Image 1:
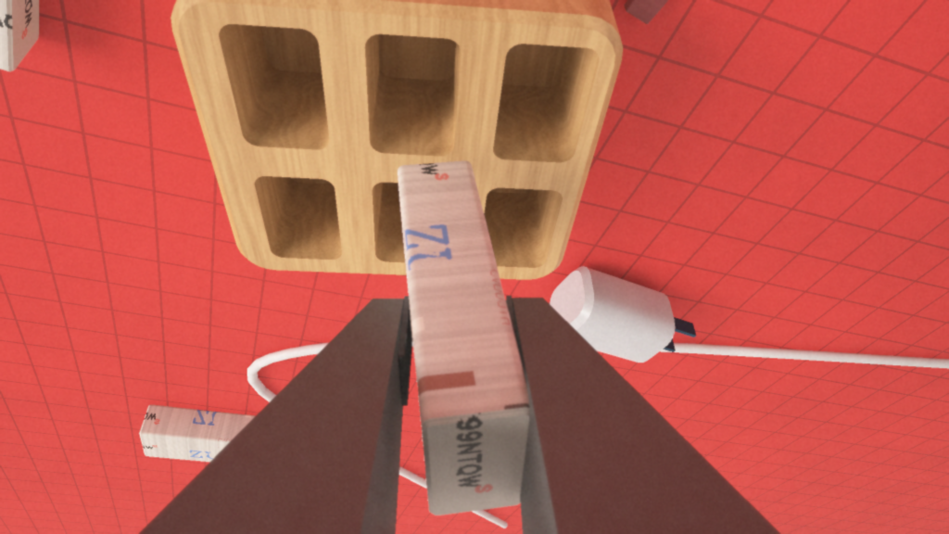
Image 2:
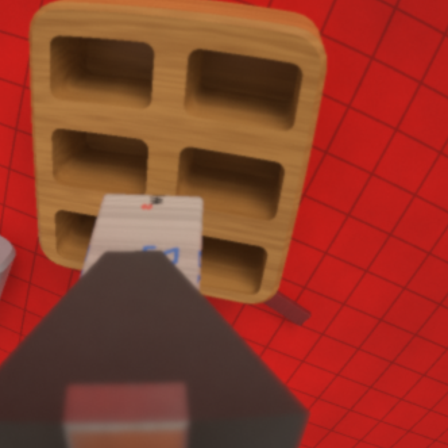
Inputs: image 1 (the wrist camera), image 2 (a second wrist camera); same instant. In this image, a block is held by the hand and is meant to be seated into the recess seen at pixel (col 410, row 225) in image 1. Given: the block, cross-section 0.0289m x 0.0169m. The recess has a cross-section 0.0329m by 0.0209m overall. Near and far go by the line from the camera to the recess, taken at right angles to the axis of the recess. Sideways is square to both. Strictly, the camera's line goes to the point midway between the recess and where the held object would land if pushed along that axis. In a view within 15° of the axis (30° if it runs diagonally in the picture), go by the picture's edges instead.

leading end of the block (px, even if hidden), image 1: (436, 212)
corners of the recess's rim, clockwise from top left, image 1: (371, 181), (450, 185), (444, 264), (375, 261)
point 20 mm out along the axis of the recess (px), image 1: (407, 281)
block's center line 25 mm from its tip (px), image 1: (447, 283)
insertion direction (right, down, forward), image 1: [-0.02, -0.77, 0.64]
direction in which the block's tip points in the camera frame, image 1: [-0.14, -0.67, 0.73]
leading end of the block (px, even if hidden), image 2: (153, 217)
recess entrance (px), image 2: (98, 162)
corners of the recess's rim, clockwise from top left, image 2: (51, 127), (149, 140), (145, 199), (53, 183)
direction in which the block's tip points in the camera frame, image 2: [0.10, -0.66, 0.74]
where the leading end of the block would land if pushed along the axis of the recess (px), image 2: (166, 192)
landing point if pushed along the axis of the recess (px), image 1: (437, 165)
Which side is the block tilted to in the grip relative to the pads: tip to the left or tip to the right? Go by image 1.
left
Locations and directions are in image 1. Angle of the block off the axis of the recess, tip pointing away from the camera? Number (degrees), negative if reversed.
9
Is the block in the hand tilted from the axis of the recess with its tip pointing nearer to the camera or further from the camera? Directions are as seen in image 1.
further
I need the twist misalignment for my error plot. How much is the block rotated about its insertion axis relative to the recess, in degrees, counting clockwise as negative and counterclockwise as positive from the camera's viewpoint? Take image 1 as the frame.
4°
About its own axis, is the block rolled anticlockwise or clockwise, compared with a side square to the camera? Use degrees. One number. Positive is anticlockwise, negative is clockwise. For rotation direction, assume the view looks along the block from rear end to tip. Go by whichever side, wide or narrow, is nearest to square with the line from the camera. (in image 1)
-5
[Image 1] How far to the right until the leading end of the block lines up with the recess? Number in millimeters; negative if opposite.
-6.5
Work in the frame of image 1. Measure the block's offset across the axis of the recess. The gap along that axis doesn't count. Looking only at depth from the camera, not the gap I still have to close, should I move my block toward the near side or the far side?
Toward the far side.
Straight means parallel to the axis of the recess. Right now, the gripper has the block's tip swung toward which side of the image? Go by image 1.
Left
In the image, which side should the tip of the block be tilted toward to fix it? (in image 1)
Right
